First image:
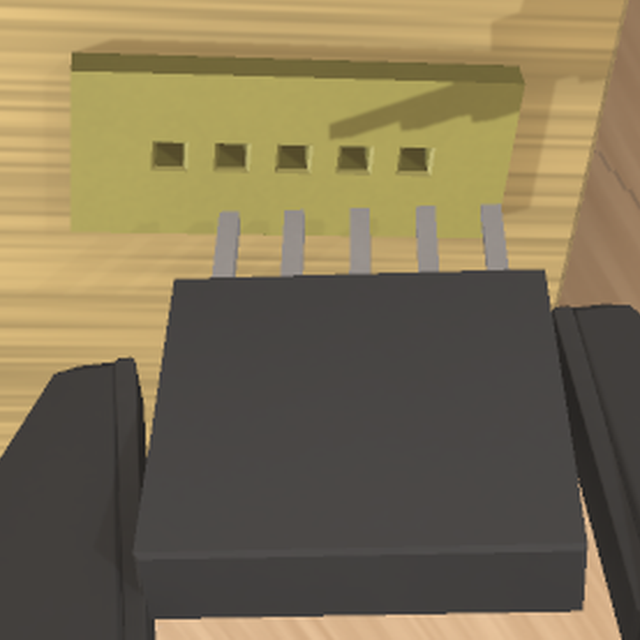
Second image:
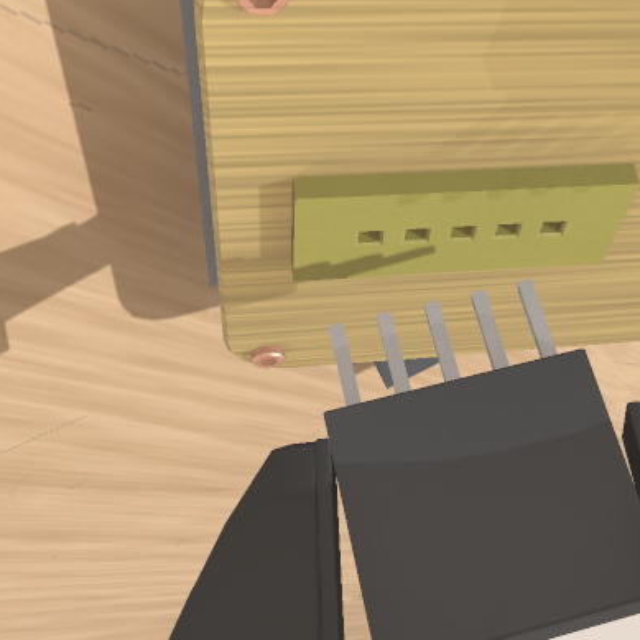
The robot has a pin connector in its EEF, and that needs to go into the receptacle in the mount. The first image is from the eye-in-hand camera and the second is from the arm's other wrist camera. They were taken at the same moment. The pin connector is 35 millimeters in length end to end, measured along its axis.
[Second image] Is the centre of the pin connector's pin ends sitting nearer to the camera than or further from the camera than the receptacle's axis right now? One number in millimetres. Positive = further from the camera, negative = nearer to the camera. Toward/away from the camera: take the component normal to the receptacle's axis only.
0
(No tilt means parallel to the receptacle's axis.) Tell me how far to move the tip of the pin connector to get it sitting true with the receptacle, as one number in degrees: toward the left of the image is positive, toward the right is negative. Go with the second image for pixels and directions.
-6°
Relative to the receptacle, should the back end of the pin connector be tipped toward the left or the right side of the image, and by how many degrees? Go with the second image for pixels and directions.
Toward the left side, 6 degrees
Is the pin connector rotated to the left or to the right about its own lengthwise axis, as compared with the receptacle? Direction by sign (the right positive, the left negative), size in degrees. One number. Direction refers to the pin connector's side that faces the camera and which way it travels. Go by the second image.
-8
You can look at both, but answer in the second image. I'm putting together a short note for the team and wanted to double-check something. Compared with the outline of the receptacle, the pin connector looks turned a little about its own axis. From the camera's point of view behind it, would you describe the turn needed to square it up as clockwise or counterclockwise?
Clockwise
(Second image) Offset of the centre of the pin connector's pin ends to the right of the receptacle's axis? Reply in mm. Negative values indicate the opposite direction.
-5
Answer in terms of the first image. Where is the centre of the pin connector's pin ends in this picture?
(360, 215)
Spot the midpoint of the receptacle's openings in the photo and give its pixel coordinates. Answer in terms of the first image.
(294, 159)
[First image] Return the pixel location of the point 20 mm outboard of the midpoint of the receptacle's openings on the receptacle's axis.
(314, 324)
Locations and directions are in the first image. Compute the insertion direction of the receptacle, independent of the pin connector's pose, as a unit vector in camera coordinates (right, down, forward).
[-0.09, -0.55, 0.83]
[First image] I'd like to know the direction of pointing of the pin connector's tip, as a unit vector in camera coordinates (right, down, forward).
[0.01, -0.56, 0.83]
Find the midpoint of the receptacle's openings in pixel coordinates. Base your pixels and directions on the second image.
(462, 233)
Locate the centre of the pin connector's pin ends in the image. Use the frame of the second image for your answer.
(431, 305)
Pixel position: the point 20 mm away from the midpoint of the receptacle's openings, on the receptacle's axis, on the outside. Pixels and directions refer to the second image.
(493, 402)
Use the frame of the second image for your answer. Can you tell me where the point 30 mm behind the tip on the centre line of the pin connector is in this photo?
(511, 587)
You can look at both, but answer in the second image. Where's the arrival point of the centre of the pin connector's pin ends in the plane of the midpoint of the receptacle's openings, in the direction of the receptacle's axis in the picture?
(420, 239)
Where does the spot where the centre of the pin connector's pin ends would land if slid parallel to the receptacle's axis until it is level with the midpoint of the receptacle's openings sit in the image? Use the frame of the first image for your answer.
(349, 153)
